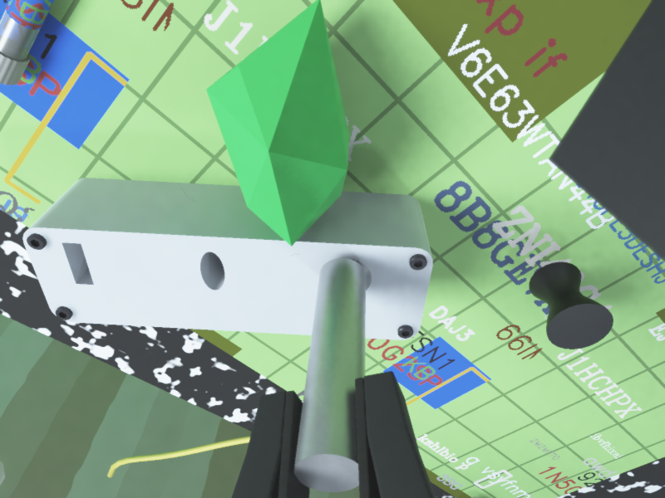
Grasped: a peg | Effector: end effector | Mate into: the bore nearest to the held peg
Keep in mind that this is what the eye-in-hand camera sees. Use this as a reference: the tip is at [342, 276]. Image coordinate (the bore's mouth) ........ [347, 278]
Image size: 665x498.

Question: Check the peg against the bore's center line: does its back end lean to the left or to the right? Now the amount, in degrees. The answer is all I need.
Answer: left, 1 deg
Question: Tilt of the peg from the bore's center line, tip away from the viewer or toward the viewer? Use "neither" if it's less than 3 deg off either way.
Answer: neither
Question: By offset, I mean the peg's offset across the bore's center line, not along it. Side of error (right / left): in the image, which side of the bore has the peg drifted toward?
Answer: Left
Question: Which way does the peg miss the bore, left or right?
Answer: left
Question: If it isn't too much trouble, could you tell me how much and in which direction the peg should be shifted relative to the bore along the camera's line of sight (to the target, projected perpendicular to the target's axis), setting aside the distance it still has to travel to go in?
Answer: 3.6 mm away from the camera
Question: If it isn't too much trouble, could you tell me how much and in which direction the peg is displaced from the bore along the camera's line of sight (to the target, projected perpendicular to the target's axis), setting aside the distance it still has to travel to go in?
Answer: 3.6 mm toward the camera
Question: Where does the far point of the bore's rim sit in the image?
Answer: [346, 297]
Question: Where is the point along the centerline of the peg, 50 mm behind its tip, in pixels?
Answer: [334, 394]
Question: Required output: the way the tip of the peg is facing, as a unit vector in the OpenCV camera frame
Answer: [0.06, -0.58, 0.81]
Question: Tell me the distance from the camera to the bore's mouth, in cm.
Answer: 17.5 cm
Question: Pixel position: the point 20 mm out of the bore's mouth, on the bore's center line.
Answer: [346, 317]
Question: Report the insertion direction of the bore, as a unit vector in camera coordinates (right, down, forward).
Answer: [0.03, -0.58, 0.82]
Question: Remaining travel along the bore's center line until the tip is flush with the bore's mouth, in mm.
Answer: 3.3 mm
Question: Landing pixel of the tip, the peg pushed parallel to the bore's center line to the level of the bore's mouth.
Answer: [342, 270]
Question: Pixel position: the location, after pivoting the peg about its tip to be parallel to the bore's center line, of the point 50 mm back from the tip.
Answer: [339, 393]
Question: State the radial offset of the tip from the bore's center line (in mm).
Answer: 4.0 mm
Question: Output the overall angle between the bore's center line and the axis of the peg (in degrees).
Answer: 2 deg
